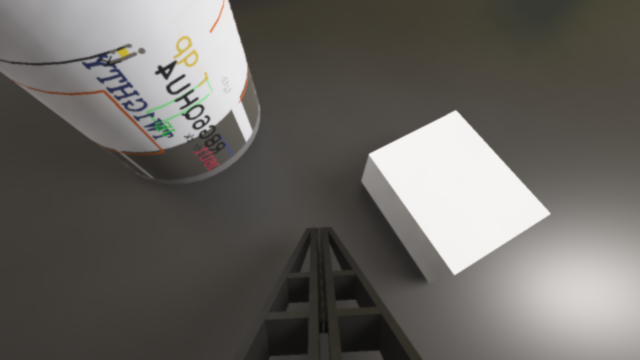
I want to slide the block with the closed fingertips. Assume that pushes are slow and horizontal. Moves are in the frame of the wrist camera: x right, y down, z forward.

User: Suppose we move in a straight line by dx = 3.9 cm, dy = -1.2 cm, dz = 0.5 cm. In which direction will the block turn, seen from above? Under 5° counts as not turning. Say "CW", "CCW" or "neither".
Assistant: neither
